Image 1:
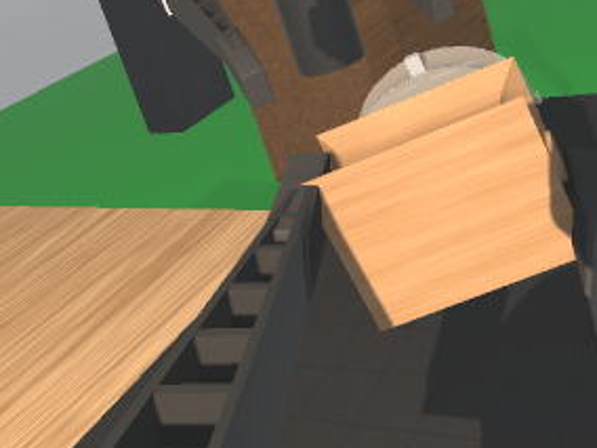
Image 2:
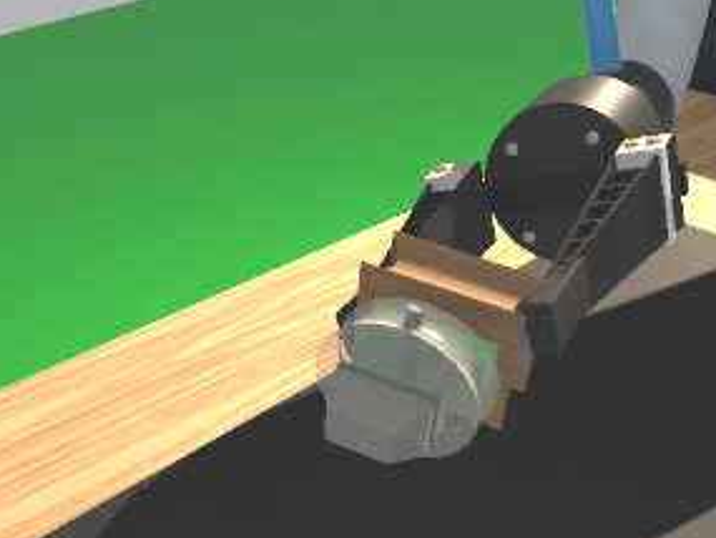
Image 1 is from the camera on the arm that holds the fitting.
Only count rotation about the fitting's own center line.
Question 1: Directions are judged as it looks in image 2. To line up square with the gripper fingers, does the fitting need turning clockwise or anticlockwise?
anticlockwise
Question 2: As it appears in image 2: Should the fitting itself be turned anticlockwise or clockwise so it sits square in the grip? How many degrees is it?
anticlockwise, 23 degrees
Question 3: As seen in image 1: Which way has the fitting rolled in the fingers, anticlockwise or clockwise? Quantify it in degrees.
anticlockwise, 23 degrees
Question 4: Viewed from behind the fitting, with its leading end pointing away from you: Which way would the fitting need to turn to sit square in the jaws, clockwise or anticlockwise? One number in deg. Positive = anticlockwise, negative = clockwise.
-23
